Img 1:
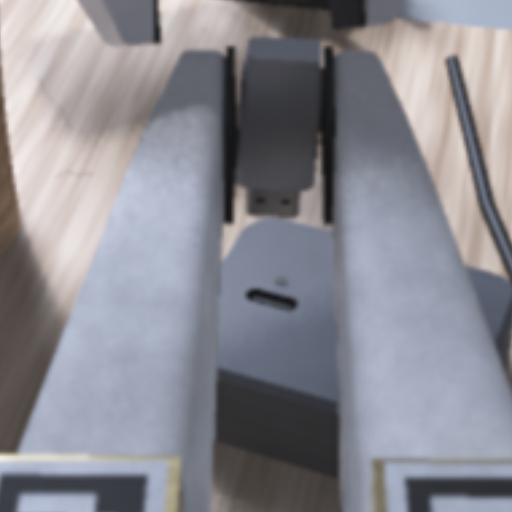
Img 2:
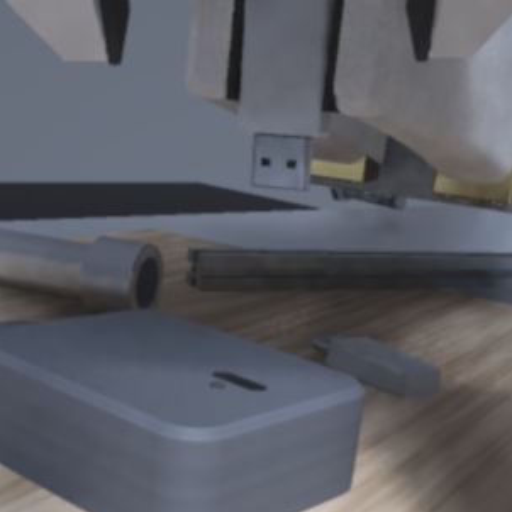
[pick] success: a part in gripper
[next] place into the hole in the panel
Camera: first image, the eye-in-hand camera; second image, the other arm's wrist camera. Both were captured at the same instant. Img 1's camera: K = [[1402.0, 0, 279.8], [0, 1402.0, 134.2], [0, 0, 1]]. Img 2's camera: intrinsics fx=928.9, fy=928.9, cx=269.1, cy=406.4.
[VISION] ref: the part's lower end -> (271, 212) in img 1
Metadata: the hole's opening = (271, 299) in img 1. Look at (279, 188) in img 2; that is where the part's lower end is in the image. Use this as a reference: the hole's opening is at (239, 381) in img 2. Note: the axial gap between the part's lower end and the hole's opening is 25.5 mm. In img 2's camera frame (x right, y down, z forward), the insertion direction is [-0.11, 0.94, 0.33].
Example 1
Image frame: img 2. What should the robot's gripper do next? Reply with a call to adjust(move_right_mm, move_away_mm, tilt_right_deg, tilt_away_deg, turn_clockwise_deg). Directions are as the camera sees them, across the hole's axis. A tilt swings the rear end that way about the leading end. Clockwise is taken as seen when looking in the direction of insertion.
adjust(-2.6, -7.7, 2, -3, 21)

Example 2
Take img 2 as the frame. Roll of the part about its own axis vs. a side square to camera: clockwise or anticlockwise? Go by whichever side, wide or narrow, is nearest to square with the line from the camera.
Clockwise
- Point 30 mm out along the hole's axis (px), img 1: (272, 154)
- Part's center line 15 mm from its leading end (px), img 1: (278, 134)
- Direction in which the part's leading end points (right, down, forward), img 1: [-0.06, 0.78, 0.63]
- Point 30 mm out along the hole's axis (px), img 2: (263, 156)
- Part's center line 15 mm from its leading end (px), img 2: (287, 71)
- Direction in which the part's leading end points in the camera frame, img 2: [-0.07, 0.96, 0.28]
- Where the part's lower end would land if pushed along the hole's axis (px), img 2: (259, 367)
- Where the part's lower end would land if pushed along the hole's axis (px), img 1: (271, 335)
